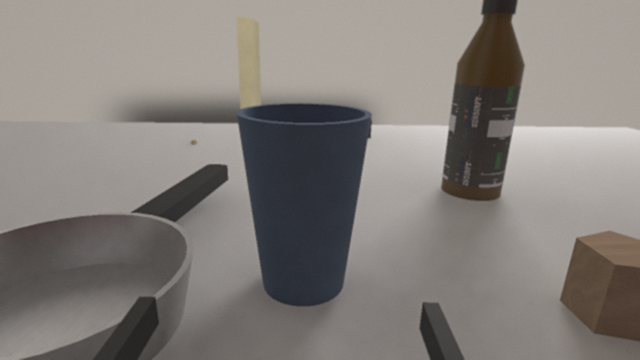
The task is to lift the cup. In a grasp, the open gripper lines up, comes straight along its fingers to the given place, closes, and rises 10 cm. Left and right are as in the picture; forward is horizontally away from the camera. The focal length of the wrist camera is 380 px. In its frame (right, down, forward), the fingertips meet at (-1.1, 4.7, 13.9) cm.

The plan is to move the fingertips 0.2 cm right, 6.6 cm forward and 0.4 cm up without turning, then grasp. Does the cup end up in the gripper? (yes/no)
no

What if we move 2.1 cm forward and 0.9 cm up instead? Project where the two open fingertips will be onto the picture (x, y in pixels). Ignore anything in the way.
(177, 255) and (409, 259)

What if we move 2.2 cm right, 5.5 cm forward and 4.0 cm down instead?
(249, 304) and (427, 308)

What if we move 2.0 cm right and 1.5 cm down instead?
(215, 341) and (467, 346)

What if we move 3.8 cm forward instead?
(192, 254) and (399, 258)
